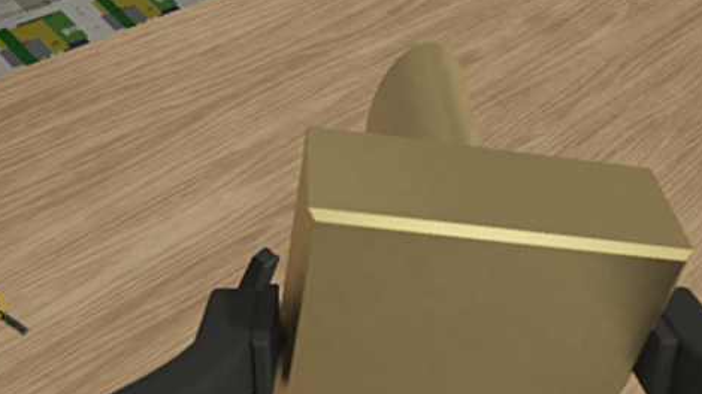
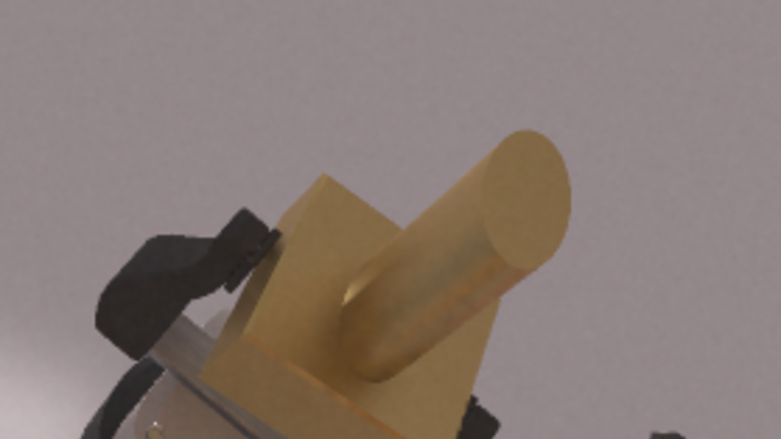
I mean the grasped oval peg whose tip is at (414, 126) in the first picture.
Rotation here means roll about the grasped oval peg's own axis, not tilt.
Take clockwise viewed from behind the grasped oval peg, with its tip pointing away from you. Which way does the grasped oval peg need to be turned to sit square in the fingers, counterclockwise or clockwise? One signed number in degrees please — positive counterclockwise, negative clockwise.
9.4
